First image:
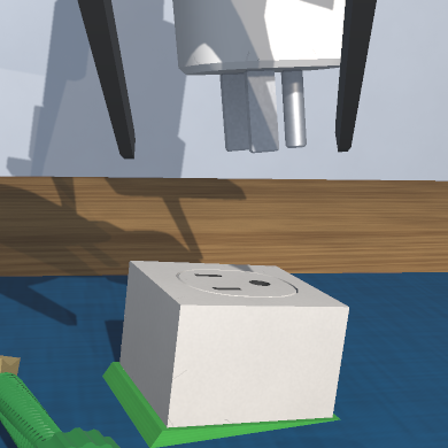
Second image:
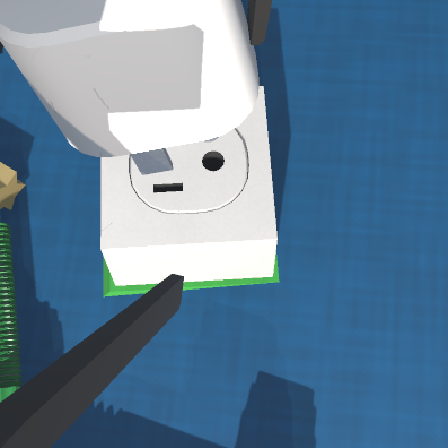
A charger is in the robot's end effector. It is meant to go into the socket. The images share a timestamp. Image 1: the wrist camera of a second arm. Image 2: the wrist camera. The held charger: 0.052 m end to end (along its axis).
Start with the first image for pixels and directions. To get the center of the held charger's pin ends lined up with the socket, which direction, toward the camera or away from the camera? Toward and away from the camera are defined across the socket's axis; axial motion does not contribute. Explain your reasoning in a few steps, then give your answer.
The first image: leading end at (272, 149), socket at (237, 282)
The second image: leading end at (181, 138), socket at (188, 162)
Let g be the gap along the axis, d the offset away from the first image's camera, and s the offset to the right in the first image
s ≈ 4.2 mm
In the first image it looks 30.1 mm out along the axis: 0.98 g + 0.22 d = 30.1
In the second image it looks 4.9 mm out along the axis: 0.44 g + 0.79 d - 0.42 s = 4.9
Solving: g = 32.9 mm, d = -9.9 mm
Answer: Away

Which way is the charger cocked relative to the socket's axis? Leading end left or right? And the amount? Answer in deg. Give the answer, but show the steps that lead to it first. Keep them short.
Leading end at (272, 149)
30 mm back along its center line: (263, 7)
If it were straight, that would be at (291, 8)
The difference has a component of 27.4 px left
At about 4.7 px/mm, that's 27.4 / 4.7 = 5.8 mm
Its rear end leans asin(5.8 / 30) = 11° that way, so its leading end points right
Answer: Right, 11°
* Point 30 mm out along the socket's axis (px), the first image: (252, 158)
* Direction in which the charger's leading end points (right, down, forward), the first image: [0.06, 0.98, 0.21]
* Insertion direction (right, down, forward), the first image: [-0.14, 0.97, 0.20]
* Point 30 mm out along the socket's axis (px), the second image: (181, 98)
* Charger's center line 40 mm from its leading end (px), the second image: (122, 9)
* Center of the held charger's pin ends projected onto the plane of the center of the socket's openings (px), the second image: (189, 204)
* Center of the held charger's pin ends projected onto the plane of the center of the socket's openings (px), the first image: (254, 294)

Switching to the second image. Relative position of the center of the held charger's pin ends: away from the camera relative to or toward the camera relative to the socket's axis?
Toward

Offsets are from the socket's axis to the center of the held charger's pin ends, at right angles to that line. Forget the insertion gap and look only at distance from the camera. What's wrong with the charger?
Too close to the camera.
